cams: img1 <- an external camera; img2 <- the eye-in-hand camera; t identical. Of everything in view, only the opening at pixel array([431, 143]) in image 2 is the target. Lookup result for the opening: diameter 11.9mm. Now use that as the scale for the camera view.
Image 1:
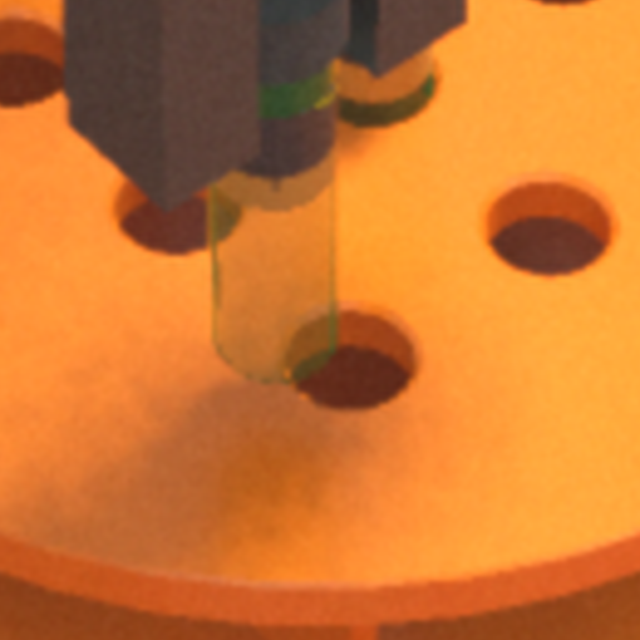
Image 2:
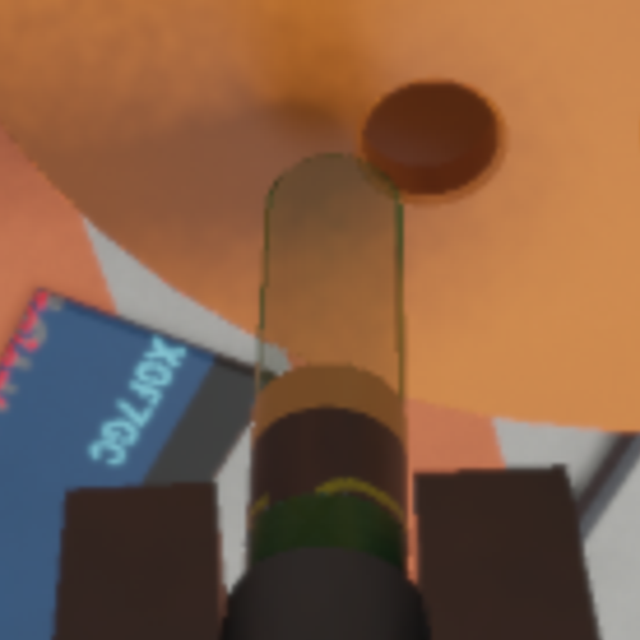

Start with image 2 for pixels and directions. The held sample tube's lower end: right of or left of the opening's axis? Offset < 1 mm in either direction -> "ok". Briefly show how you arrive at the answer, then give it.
Tip at (334, 202), opening at (431, 143)
Gap along the axis ≈ 8.5 mm
Pushed straight in, it lands at (329, 145)
Its miss has a component of 100.8 px left
Scale that way ≈ 11.63 px/mm
Offset = 100.8 / 11.63 = 8.7 mm
Answer: left
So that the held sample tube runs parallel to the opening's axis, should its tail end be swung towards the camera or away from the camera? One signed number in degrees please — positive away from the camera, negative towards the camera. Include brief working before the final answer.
If it were straight, the held sample tube would be seen about 35° from end-on
It's seen about 39° from end-on
Its tail end leans 39 - 35 = 4° away from the camera, so its tip points towards the camera
Answer: -4
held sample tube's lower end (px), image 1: (275, 337)
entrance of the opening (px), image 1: (350, 355)
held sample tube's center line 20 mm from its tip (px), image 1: (273, 198)
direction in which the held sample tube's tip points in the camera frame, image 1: [0.04, 0.76, 0.65]
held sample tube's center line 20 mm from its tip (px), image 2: (330, 367)
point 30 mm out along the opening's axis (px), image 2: (463, 363)
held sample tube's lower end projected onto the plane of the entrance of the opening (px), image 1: (276, 401)
